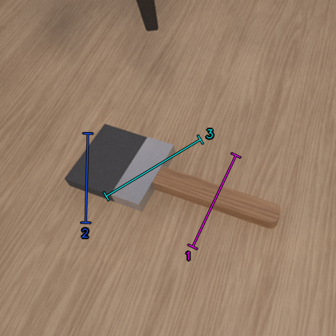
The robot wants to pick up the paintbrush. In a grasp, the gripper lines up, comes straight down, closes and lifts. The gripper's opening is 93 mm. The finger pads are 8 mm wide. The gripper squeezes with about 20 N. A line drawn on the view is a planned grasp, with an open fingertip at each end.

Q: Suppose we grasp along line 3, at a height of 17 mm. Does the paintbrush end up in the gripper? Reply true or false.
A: false
